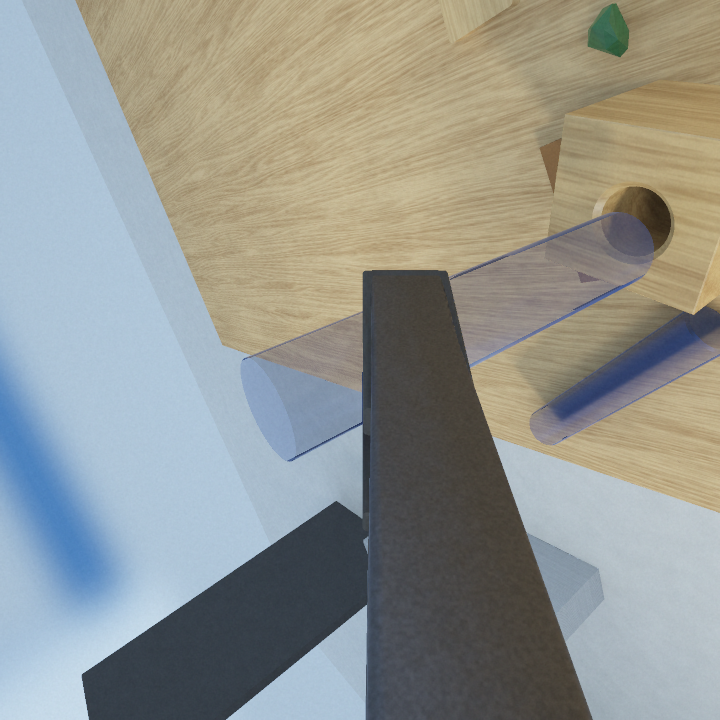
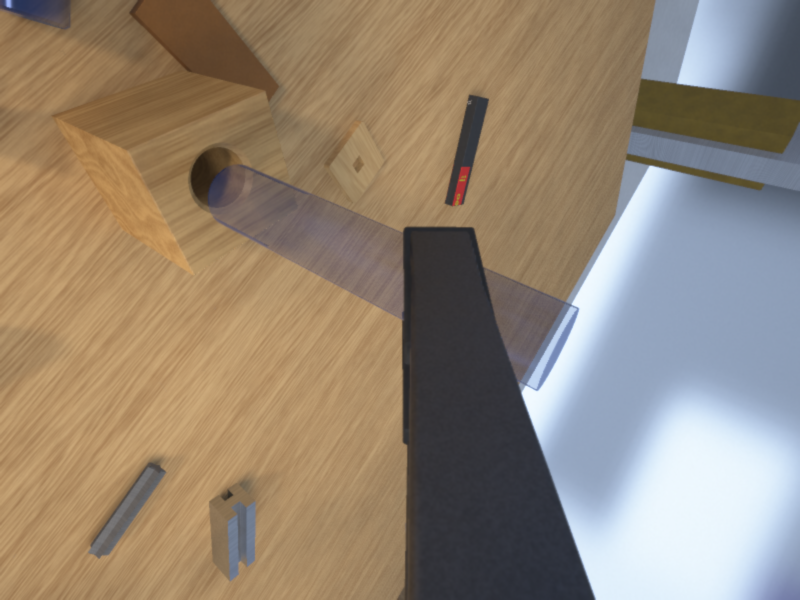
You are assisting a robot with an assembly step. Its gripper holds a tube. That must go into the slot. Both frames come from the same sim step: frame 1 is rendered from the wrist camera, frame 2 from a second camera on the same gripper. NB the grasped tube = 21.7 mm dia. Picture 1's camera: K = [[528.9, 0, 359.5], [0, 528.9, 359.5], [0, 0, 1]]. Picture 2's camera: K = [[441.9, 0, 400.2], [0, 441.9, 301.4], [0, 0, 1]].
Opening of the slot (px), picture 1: (630, 224)
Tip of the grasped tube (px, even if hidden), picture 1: (618, 248)
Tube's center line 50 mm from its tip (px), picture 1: (501, 302)
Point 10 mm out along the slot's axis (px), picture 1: (612, 234)
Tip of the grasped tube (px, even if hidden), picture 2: (234, 195)
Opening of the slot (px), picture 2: (222, 179)
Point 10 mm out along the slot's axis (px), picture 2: (239, 186)
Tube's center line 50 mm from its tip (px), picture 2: (344, 248)
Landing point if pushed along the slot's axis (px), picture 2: (209, 183)
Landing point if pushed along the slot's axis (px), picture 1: (646, 232)
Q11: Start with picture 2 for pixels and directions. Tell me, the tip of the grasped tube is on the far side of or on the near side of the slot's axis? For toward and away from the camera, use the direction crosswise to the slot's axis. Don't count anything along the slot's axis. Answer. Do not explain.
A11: Near side
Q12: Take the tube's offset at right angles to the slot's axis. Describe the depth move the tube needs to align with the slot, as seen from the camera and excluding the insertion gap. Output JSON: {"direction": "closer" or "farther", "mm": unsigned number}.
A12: {"direction": "farther", "mm": 4.3}
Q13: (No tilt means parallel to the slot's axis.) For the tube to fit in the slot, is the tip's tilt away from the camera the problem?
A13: No
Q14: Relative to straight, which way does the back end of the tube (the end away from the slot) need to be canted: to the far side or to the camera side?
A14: Camera side
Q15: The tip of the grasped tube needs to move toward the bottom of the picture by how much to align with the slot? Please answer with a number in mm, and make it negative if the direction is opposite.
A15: -3.3
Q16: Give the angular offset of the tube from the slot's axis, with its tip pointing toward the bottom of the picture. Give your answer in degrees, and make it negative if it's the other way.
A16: -1
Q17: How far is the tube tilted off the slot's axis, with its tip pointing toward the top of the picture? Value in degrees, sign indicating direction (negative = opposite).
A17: 1
